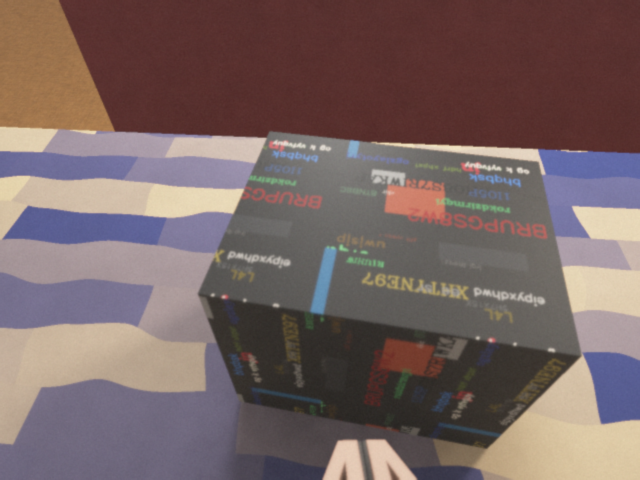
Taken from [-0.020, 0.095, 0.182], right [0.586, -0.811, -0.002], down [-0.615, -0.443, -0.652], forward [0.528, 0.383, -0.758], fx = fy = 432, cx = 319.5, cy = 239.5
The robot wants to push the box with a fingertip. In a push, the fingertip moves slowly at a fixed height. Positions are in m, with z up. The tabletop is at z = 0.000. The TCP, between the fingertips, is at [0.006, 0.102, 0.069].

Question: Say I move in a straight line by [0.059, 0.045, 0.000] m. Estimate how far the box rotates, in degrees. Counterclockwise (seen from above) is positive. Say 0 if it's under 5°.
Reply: -19

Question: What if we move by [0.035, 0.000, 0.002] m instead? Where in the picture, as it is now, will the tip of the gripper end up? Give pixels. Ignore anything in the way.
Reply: [429, 357]

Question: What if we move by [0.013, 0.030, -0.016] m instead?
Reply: [297, 384]

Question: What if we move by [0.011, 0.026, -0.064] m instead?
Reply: [307, 443]

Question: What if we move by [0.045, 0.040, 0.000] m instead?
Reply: [330, 270]

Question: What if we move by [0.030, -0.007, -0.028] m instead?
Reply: [424, 422]

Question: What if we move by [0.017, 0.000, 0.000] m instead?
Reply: [395, 414]
